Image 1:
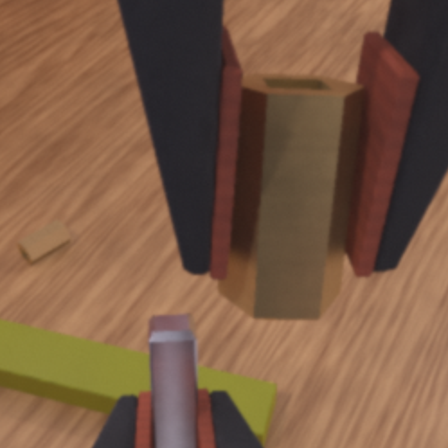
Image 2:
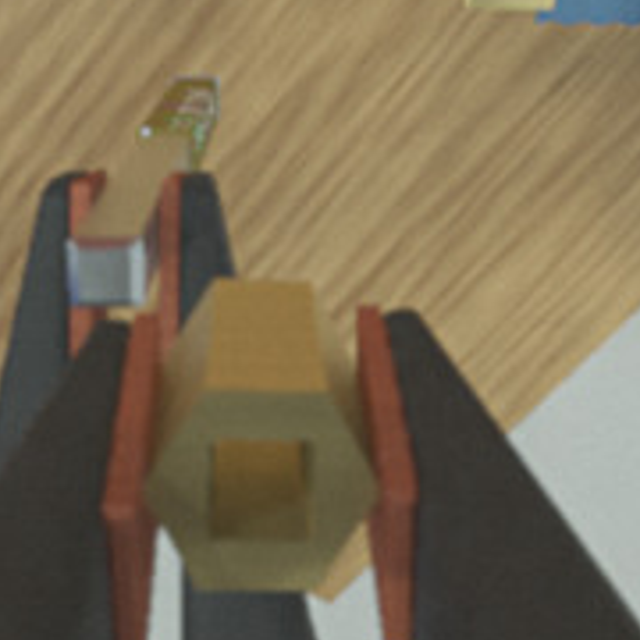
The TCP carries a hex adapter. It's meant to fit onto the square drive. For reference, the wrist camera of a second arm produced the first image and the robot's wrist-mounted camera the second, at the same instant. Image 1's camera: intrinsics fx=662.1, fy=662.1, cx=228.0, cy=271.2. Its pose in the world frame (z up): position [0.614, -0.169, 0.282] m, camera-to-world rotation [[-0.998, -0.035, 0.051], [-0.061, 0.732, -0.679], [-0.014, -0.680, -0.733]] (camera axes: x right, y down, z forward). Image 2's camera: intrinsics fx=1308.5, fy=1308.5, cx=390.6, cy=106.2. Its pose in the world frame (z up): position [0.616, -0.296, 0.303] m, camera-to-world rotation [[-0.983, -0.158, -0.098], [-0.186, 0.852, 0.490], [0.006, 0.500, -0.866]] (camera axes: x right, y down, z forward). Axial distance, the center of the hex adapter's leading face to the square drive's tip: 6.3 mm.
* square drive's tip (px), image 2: (105, 275)
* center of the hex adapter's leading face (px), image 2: (259, 356)
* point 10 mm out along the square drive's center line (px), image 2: (87, 309)
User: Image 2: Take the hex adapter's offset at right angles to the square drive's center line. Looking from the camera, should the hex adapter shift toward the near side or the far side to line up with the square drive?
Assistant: Near side
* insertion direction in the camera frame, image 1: [-0.01, 0.91, 0.42]
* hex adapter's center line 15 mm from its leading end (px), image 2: (260, 426)
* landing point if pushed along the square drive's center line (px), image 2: (261, 332)
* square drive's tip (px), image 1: (171, 322)
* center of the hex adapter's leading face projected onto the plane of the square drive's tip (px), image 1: (276, 338)
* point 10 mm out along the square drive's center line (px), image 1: (169, 254)
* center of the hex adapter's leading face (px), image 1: (279, 295)
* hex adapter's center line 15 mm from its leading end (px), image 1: (288, 178)
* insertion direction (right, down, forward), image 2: [-0.08, -0.14, 0.99]
